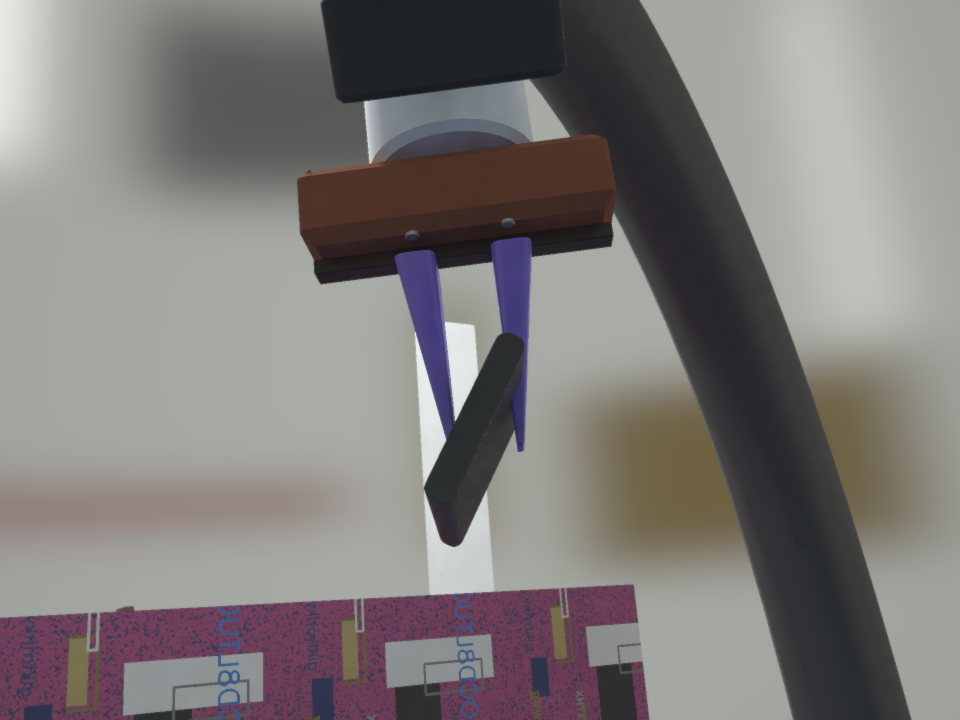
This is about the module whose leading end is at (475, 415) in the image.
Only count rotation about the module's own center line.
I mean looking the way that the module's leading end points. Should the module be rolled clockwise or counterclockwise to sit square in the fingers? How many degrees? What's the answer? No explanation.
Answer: Clockwise, 31°
